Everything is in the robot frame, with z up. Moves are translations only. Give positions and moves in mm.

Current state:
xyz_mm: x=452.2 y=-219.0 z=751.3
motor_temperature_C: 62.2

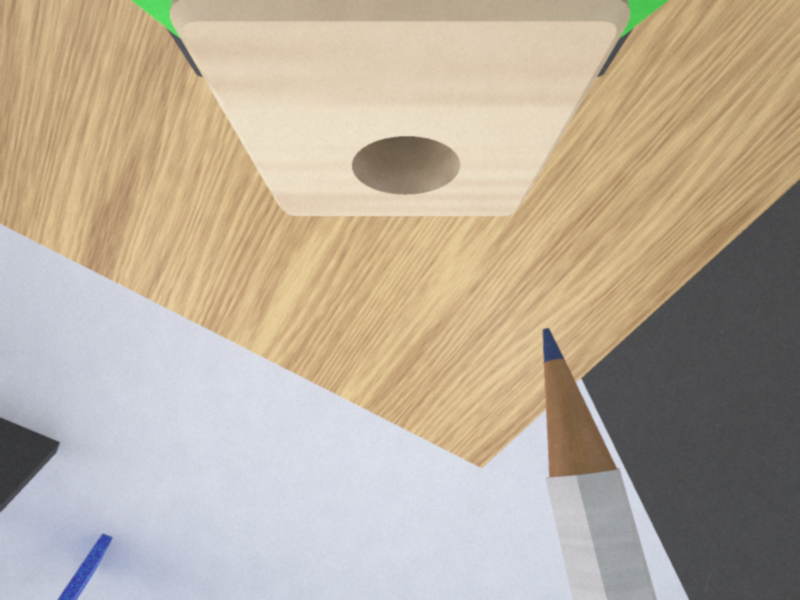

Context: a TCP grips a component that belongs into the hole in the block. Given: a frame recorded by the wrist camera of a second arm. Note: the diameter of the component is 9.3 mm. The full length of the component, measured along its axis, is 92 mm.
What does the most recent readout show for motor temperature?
62.2 C

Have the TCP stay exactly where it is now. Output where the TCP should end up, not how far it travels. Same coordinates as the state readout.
x=452.2 y=-219.0 z=751.3
